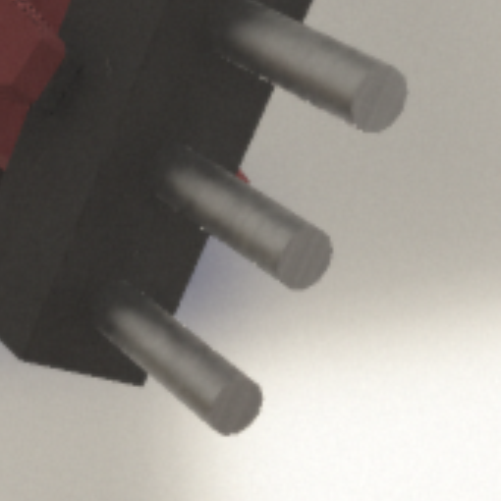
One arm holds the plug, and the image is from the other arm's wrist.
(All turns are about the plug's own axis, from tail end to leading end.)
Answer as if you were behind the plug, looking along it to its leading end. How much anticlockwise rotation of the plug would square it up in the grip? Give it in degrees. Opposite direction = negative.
+14
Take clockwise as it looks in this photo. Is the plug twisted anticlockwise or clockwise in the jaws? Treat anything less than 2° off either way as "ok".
anticlockwise
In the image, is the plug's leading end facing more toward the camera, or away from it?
toward
